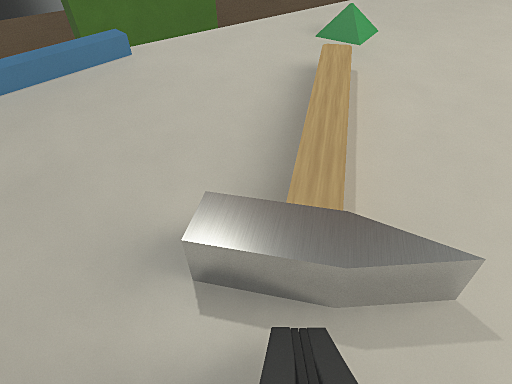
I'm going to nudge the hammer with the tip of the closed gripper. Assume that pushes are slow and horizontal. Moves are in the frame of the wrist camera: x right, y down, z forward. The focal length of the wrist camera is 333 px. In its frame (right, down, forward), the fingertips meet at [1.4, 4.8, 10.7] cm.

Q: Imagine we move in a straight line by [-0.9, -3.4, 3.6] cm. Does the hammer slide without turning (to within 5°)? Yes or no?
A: No
